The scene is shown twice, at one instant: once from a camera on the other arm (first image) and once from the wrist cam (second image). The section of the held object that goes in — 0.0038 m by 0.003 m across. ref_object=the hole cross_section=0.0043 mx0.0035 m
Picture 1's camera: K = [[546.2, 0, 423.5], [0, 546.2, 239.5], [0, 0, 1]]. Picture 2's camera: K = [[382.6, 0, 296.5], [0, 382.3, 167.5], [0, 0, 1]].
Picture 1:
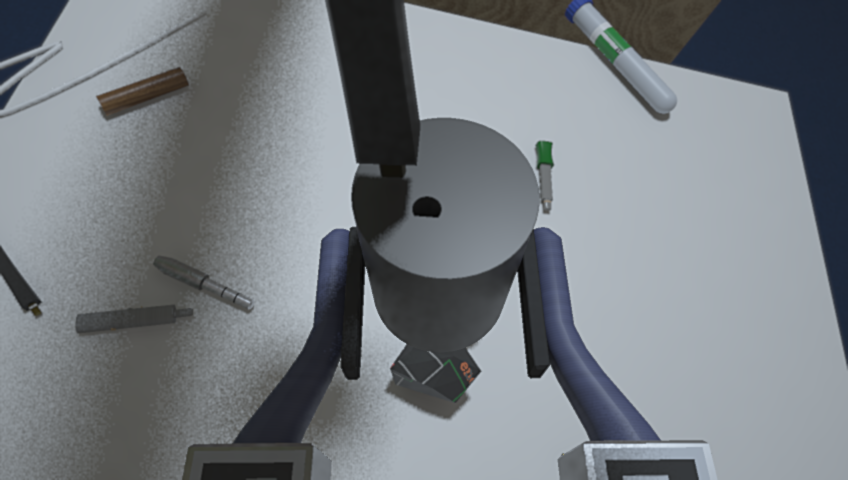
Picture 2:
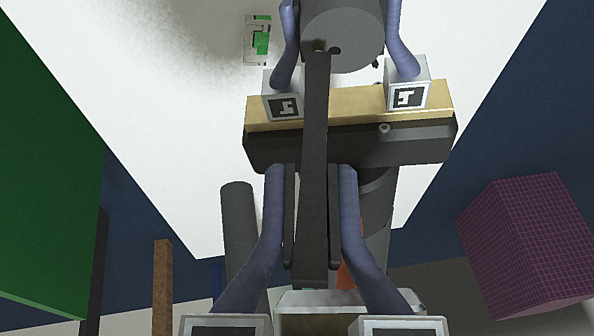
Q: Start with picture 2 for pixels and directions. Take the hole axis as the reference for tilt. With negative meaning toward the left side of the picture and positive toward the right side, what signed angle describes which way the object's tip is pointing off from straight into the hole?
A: +2°

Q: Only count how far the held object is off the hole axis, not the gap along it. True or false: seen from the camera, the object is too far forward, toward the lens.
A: True

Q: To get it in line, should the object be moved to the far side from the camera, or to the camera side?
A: To the far side from the camera, 4.8 mm.

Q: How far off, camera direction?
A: 4.8 mm too close to the camera.

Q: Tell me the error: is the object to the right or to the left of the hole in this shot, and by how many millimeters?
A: To the left, 5.0 millimeters

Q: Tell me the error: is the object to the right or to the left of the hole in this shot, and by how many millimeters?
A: To the left, 5.0 millimeters

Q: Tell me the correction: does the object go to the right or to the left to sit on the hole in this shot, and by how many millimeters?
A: To the right, 5.0 millimeters
